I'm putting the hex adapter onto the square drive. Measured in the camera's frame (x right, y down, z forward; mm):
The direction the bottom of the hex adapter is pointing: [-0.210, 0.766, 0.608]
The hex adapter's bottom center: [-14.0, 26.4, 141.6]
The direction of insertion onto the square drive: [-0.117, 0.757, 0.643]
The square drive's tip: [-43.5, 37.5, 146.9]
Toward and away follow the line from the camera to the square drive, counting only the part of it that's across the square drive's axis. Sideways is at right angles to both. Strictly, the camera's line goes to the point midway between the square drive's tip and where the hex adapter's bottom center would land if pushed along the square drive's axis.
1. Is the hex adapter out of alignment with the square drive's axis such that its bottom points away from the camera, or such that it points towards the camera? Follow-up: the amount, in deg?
Towards, 0.9°

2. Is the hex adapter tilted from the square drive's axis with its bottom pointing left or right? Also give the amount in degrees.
Left, 5.6°

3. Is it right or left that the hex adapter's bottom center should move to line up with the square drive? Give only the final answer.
Left
